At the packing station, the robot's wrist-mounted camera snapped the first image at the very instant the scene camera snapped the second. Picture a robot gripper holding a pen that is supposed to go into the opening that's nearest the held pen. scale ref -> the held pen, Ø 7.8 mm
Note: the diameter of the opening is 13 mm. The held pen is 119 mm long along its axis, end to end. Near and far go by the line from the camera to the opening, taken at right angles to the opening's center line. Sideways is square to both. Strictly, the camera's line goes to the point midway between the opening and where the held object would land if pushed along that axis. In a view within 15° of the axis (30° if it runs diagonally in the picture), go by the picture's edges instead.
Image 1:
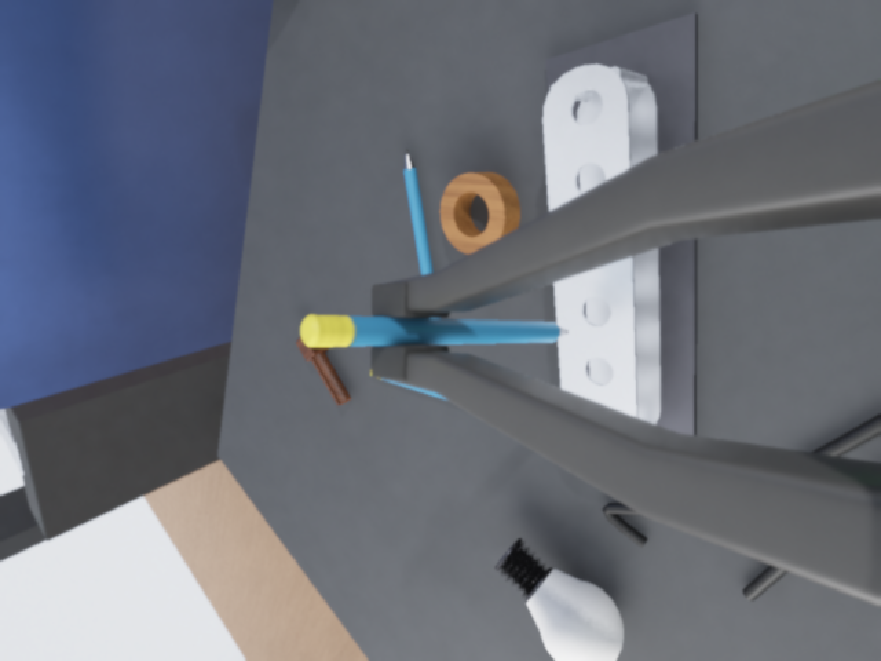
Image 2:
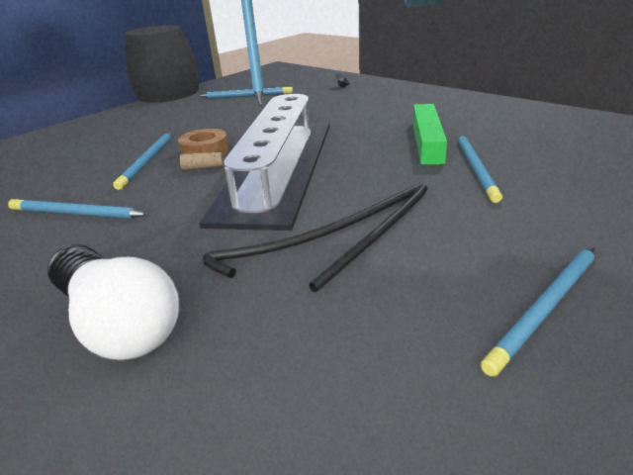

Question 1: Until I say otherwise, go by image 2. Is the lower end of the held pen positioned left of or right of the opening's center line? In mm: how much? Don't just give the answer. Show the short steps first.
Leading end at [260, 107], opening at [270, 130]
Gap along the axis ≈ 18.8 mm
Pushed straight in, it lands at [264, 132]
Its miss has a component of 6.6 px left
Scale that way ≈ 1.3 px/mm
Offset = 6.6 / 1.3 = 5.1 mm
=> Left, 5.1 mm
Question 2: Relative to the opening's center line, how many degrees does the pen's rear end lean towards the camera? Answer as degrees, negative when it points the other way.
-16
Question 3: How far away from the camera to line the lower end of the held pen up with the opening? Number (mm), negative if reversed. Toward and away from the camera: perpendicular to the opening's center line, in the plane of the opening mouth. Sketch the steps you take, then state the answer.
Image 2: leading end at [260, 107], opening at [270, 130]
Image 1: leading end at [567, 332], opening at [596, 311]
Let g be the gap along the axis, d the offset away from image 2's camera, and s the offset to the right in image 2
s ≈ -5.1 mm
In image 2 it looks 16.8 mm out along the axis: 0.94 g + 0.33 d = 16.8
In image 1 it looks 1.4 mm across the axis (down is positive): -0.97 d + 0.25 s = 1.4
Solving: g = 18.8 mm, d = -2.8 mm
=> 2.8
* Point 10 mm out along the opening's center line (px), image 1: [586, 317]
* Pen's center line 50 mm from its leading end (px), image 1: [489, 331]
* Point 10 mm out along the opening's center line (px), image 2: [268, 117]
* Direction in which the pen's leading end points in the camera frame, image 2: [0.10, 0.95, 0.29]
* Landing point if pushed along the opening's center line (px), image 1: [587, 320]
